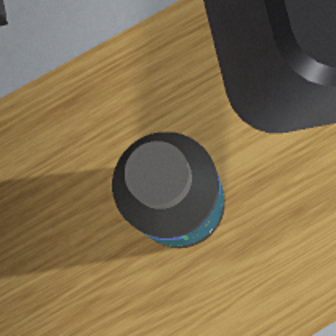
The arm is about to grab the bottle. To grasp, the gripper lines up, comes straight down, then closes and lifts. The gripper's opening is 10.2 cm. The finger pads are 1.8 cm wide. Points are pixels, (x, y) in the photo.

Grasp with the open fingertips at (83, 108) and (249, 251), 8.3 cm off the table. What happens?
It's held firmly, and lifts cleanly.
